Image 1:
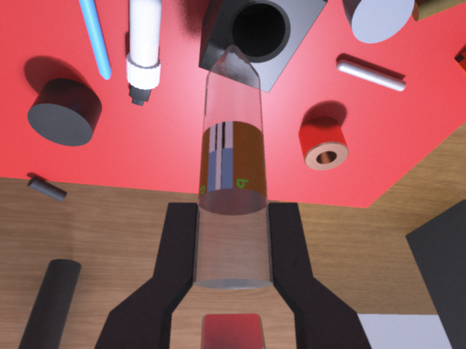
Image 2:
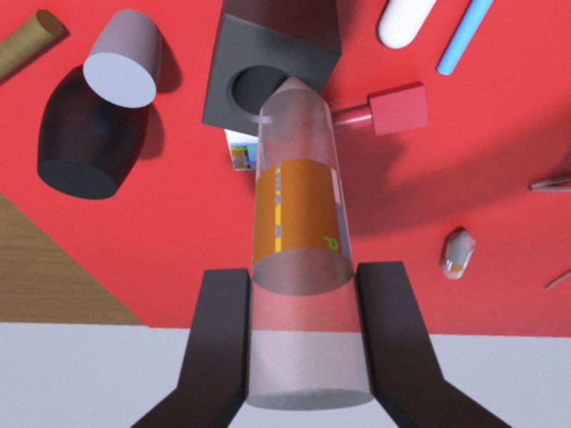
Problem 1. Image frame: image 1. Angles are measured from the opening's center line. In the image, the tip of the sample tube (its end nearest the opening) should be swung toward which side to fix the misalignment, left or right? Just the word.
left
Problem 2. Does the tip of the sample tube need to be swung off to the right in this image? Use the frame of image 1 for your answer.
No.
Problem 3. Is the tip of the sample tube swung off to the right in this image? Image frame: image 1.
Yes.
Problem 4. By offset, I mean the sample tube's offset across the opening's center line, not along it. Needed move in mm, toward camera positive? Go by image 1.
5.1 mm
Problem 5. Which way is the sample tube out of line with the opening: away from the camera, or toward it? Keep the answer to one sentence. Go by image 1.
It is out of line away from the camera.
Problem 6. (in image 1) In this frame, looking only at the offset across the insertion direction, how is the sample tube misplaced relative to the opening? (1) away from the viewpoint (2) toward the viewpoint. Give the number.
1
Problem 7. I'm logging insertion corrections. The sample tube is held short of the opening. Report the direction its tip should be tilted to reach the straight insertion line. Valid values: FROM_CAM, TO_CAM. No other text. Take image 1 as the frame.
FROM_CAM
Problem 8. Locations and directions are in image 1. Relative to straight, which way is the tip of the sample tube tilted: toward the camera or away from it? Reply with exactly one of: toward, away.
toward
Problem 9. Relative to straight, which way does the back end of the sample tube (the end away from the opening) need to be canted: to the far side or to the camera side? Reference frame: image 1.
Camera side
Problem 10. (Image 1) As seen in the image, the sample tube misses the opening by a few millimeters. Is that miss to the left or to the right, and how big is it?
To the left, 12.4 mm
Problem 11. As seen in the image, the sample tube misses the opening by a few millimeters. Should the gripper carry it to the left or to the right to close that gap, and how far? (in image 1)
To the right, 12.4 mm
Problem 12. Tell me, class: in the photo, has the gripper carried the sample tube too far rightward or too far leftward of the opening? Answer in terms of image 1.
It has carried it too far leftward.
